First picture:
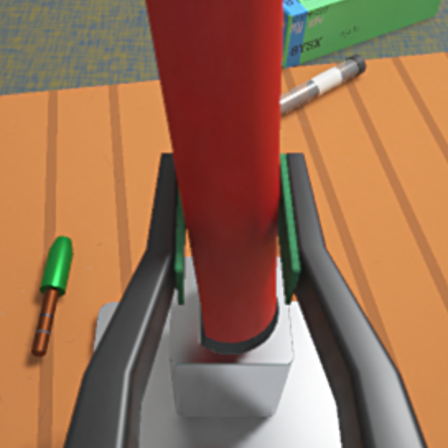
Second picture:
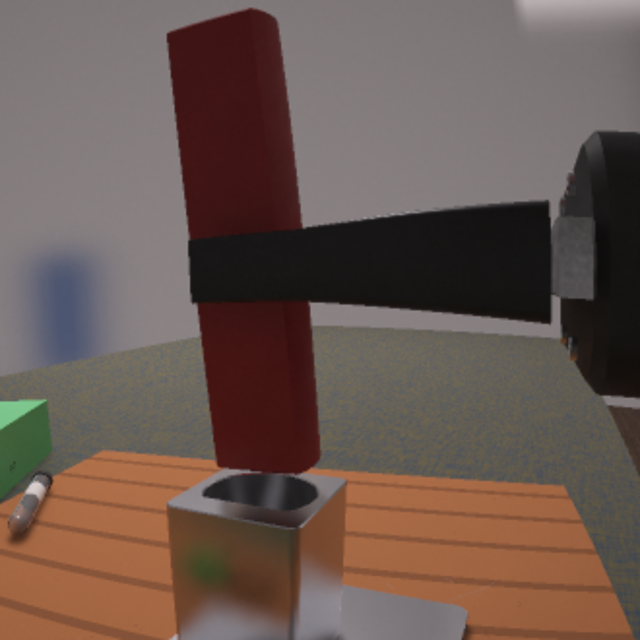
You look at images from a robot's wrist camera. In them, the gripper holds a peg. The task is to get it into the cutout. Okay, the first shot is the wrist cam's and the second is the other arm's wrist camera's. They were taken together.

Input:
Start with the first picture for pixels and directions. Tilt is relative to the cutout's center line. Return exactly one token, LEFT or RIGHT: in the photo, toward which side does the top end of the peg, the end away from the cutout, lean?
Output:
LEFT
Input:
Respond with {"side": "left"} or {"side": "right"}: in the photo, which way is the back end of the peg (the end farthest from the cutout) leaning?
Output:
{"side": "left"}
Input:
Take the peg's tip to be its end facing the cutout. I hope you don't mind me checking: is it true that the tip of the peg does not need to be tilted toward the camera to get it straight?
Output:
Yes
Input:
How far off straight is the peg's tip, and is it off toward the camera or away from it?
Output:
2°, toward the camera
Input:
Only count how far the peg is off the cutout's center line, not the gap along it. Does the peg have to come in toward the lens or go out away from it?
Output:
out
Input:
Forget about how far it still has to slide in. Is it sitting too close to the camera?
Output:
Yes
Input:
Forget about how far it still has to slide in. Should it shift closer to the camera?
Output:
No
